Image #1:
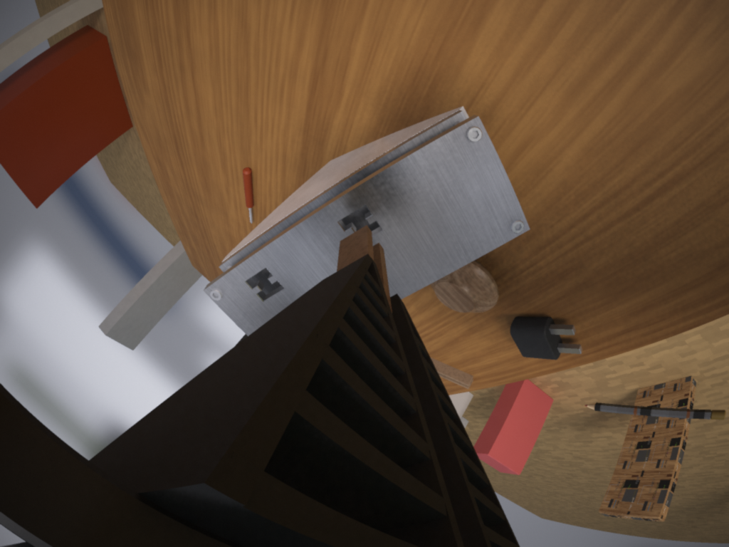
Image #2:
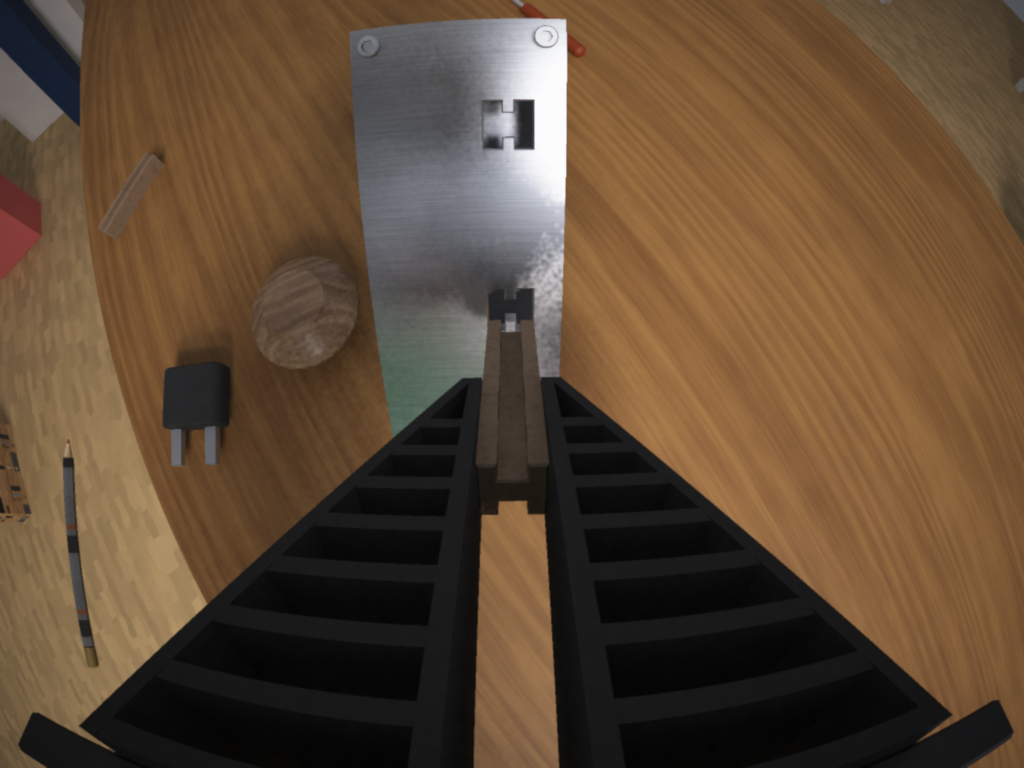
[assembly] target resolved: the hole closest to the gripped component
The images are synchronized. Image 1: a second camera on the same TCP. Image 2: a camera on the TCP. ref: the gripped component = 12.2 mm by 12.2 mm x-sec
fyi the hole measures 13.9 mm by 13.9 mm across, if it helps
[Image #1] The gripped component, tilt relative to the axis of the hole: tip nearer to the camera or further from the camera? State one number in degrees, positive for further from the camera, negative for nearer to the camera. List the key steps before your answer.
Tip at (362, 244)
10 mm back along its center line: (362, 256)
If it were straight, that would be at (362, 256)
The difference has a component of 0.1 px nearer to the camera
At about 2.45 px/mm, that's 0.1 / 2.45 = 0.0 mm
Its back end leans asin(0.0 / 10) = 0° that way
Final answer: 0
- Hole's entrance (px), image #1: (360, 226)
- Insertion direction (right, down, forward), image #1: [-0.01, -0.51, 0.86]
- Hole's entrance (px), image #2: (510, 310)
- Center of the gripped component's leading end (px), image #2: (511, 339)
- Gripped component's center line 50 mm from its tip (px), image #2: (512, 456)
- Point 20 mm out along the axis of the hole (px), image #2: (510, 338)
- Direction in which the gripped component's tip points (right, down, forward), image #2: [-0.01, -0.51, 0.86]
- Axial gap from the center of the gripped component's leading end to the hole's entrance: 19.3 mm
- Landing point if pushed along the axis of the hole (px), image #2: (510, 312)
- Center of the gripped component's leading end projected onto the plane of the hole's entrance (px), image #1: (362, 225)

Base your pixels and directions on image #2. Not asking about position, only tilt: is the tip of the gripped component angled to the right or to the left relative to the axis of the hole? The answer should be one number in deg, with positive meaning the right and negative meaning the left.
0
